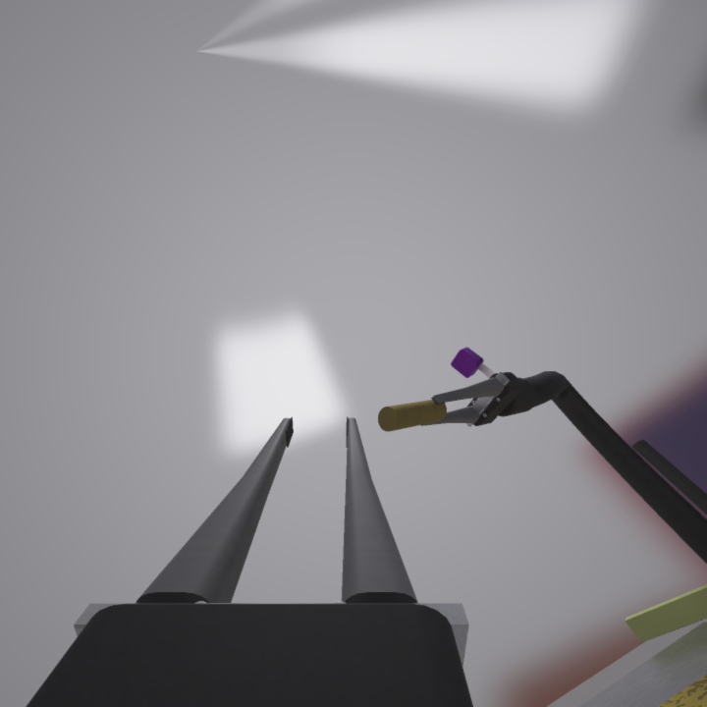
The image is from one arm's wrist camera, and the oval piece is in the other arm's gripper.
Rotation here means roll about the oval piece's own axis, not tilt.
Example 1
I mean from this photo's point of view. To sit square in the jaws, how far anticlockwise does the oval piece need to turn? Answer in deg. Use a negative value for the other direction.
26.4
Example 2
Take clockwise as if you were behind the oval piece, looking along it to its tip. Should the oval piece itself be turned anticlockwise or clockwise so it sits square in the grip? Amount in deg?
Clockwise, 26.4 deg
